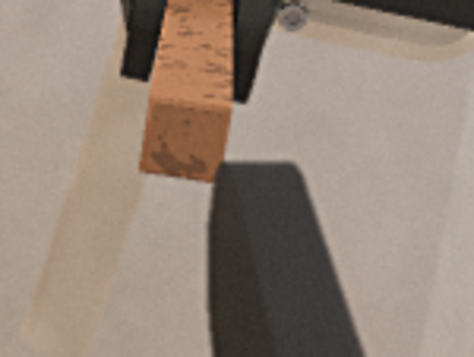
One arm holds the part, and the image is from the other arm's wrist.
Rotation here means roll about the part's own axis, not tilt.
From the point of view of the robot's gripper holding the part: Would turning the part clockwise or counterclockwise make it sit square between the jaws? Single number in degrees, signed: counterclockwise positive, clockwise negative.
4.7
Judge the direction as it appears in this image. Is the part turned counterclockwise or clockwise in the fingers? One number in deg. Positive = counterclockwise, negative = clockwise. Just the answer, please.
4.7
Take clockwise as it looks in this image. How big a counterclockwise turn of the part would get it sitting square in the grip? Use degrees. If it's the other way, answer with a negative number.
-4.7
